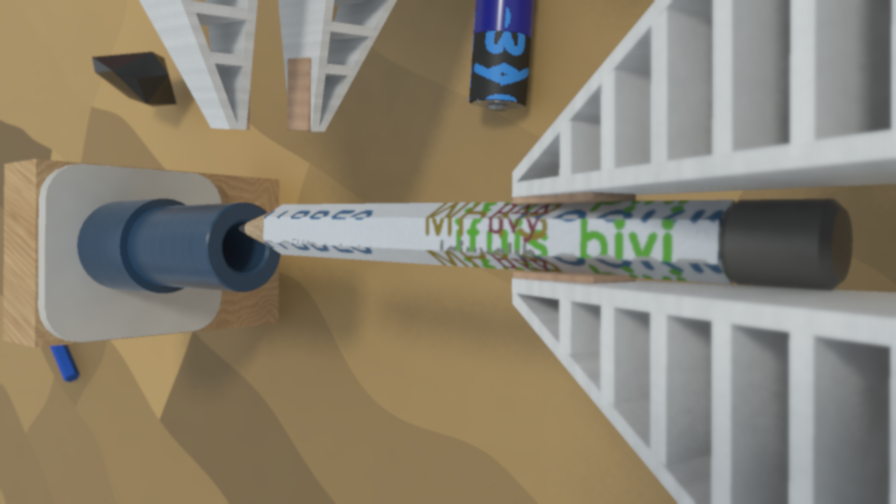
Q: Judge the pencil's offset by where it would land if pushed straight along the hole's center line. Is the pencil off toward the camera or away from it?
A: toward
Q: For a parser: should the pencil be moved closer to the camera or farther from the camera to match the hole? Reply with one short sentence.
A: It should be moved farther from the camera.
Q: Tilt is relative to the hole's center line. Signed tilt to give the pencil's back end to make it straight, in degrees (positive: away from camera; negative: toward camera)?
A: +3°
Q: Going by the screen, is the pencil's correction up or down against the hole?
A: The correction is down on the screen.
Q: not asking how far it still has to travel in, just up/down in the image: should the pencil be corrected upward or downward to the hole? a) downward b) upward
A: a
